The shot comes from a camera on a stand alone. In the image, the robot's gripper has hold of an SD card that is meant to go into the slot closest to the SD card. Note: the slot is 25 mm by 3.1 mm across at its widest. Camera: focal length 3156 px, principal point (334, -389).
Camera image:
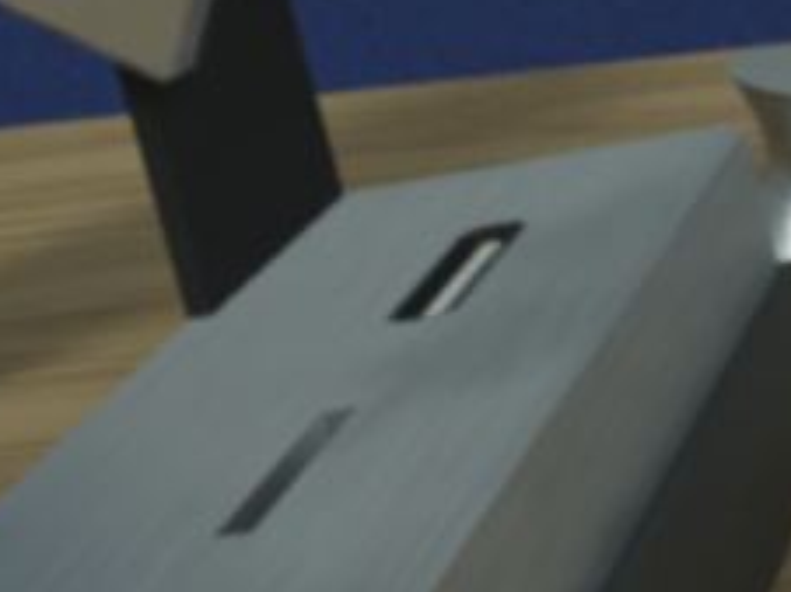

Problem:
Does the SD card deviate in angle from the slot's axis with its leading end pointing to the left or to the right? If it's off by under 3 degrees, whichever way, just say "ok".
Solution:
ok
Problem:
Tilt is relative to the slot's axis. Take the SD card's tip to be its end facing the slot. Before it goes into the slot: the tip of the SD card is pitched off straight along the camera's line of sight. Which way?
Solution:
Away from the lens
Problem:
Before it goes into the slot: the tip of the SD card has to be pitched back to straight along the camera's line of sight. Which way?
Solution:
Toward the lens
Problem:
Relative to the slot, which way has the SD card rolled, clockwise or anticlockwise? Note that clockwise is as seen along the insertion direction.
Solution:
Clockwise
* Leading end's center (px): (269, 255)
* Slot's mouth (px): (288, 469)
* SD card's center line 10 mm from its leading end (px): (234, 127)
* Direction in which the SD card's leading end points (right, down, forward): [0.26, 0.96, 0.09]
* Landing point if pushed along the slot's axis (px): (323, 460)
